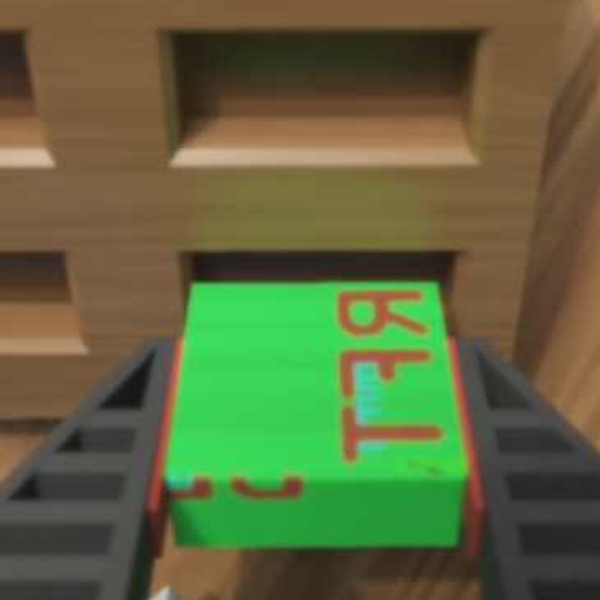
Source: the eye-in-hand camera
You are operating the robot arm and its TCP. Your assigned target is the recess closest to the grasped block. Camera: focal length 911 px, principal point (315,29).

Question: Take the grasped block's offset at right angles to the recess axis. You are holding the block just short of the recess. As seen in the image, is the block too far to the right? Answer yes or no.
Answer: No
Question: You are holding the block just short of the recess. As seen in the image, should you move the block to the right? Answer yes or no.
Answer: Yes
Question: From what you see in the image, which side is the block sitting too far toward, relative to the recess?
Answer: The left
